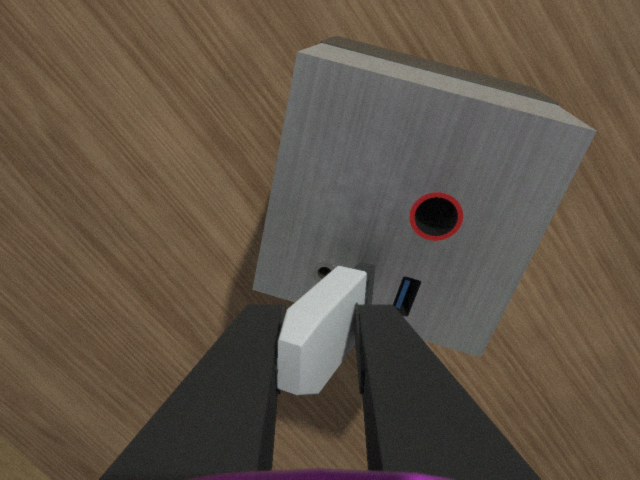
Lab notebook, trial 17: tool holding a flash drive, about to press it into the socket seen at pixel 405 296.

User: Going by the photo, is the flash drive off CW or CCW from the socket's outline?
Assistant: It's off 12° CCW.

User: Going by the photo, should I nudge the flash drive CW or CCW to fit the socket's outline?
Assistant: Nudge it 12° CW.

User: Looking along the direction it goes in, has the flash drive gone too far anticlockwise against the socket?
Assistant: Yes

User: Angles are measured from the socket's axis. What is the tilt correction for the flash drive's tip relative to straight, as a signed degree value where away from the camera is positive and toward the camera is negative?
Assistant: -7°

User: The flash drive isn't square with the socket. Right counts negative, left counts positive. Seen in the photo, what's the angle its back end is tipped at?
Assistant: 15°

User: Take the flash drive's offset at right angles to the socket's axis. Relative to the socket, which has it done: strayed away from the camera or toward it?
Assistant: toward

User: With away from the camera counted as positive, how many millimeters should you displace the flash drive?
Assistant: 5.7 mm

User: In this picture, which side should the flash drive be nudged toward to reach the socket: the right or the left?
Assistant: It should be nudged toward the right.

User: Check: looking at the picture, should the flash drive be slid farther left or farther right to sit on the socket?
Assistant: Farther right

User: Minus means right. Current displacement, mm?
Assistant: 11.2 mm
